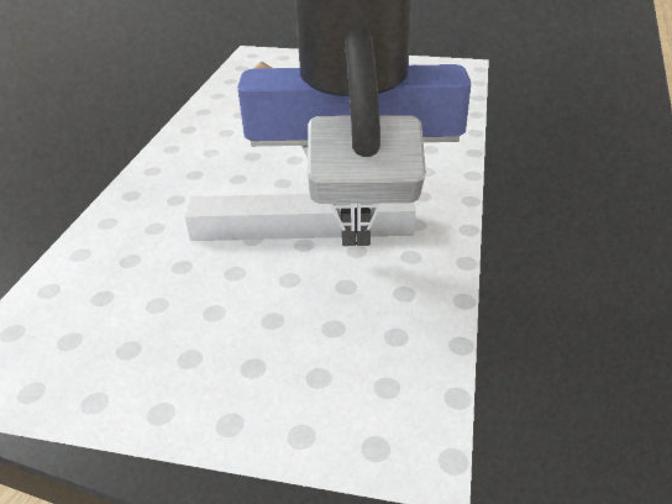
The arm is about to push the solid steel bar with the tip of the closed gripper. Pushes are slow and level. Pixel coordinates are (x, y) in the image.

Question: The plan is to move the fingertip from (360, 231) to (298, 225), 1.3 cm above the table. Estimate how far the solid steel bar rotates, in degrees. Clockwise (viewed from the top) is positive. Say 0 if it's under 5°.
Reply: 0
